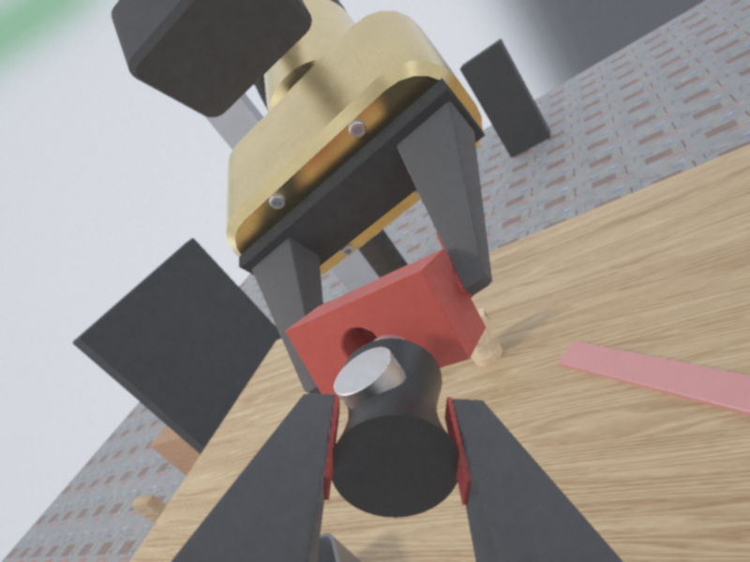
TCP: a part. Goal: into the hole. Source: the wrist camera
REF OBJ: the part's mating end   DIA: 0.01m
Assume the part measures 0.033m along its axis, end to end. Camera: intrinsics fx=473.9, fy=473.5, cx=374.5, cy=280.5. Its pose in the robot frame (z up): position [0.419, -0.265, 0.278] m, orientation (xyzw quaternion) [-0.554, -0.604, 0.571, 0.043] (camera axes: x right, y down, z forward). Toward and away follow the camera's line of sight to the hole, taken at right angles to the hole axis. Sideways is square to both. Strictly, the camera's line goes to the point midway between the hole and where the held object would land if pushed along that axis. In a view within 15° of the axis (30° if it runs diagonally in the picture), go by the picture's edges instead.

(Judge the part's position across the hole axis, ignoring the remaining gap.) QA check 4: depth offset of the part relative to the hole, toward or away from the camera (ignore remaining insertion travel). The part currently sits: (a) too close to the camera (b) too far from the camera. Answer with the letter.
a
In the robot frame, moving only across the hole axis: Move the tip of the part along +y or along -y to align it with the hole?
-y
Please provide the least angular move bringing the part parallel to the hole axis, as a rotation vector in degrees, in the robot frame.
[8, -12, -20]
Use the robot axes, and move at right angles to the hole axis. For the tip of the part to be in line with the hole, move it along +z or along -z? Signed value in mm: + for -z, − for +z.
-2.1
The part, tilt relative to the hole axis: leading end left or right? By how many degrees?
left, 20 deg
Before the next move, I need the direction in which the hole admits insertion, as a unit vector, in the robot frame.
[-0.95, -0.15, -0.28]
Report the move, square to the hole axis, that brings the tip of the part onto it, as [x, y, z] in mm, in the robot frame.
[0.8, -8.7, 2.1]
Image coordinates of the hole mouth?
(362,348)
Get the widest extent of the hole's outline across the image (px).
45 px
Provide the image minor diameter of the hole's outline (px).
35 px
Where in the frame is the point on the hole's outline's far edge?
(350,361)
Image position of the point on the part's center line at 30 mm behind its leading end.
(394,454)
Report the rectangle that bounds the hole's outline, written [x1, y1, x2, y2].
[342, 328, 382, 368]
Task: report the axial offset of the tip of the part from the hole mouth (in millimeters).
4.1 mm
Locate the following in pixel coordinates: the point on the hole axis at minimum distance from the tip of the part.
(354,357)
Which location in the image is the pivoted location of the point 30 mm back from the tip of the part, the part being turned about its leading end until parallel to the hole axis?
(317,442)
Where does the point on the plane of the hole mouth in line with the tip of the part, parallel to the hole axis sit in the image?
(397,345)
